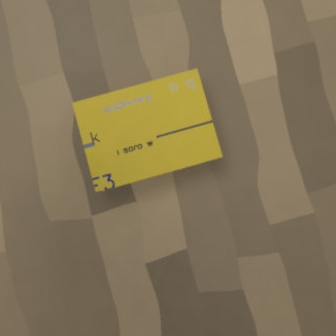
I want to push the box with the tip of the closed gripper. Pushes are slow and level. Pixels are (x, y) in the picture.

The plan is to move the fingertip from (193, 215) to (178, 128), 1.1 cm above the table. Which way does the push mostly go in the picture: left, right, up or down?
up

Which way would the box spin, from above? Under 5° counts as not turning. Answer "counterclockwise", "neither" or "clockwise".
counterclockwise
